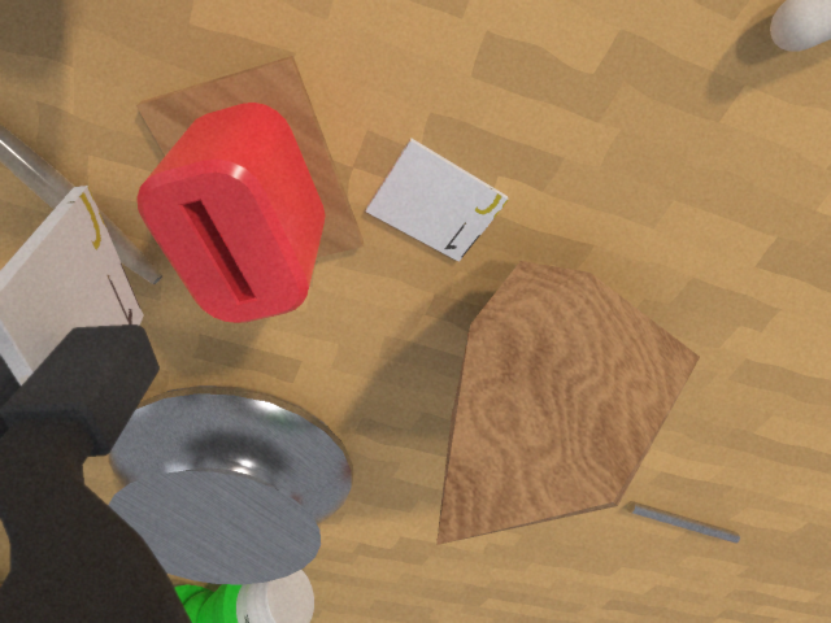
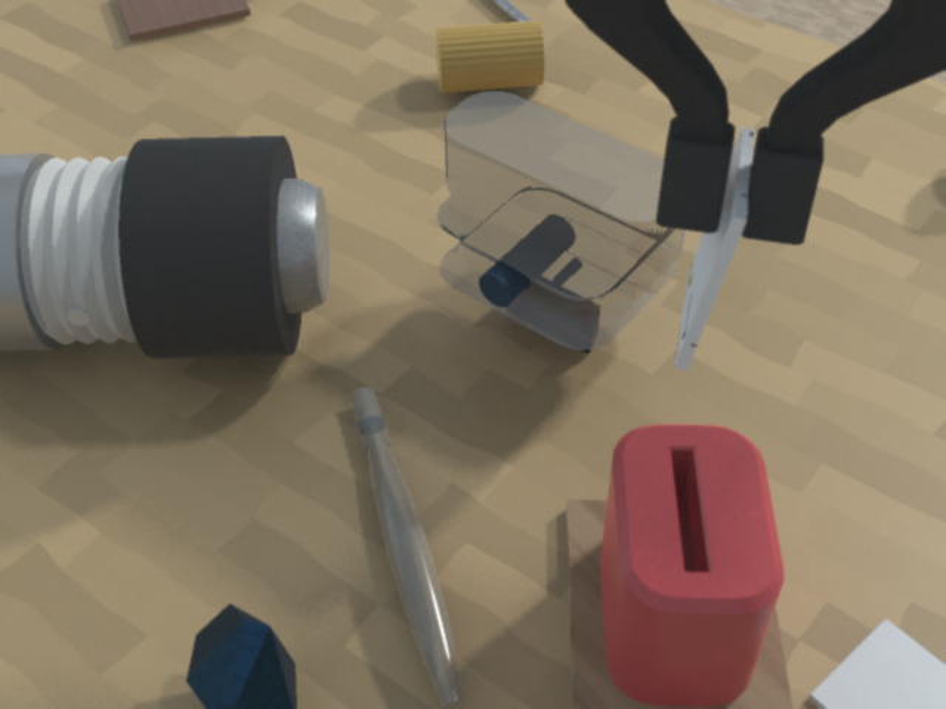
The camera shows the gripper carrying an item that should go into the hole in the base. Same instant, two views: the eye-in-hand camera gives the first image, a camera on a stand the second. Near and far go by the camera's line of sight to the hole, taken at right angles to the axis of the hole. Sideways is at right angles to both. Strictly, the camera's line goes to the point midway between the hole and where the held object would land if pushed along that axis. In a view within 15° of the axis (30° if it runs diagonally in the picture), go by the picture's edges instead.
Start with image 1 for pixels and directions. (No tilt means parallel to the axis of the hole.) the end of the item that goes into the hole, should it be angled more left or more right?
right

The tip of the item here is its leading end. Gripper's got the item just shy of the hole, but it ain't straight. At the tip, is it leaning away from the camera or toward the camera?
Away

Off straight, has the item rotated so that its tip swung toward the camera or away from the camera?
Away from the camera

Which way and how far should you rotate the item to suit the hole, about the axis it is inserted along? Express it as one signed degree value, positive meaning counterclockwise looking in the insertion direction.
+12°

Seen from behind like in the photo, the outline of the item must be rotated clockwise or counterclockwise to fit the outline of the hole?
counterclockwise

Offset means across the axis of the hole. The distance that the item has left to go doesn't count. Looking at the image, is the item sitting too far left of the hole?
Yes

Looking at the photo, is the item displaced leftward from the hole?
Yes

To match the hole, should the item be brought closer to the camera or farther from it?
Farther
